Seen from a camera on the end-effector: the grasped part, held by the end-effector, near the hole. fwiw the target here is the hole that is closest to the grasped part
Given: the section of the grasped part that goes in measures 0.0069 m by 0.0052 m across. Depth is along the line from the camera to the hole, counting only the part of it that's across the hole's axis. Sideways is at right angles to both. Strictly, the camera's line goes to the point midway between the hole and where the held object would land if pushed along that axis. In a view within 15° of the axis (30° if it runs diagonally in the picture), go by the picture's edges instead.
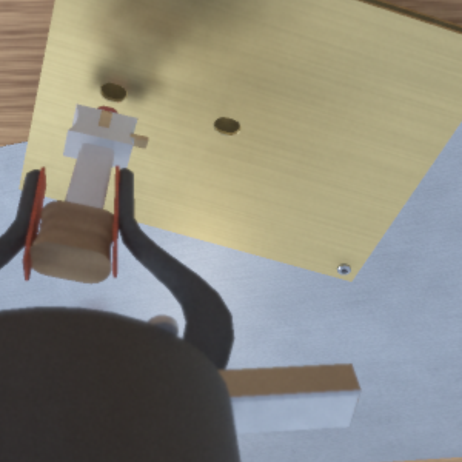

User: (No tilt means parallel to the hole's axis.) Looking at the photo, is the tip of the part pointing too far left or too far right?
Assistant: It's pointing too far left.

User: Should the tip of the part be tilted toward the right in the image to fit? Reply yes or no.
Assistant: yes

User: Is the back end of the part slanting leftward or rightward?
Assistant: It slants rightward.

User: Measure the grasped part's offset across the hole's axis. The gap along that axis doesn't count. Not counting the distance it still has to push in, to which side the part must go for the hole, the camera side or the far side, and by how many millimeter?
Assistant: To the camera side, 4 mm.

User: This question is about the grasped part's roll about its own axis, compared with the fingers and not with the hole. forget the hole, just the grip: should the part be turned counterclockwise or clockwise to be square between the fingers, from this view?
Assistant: counterclockwise
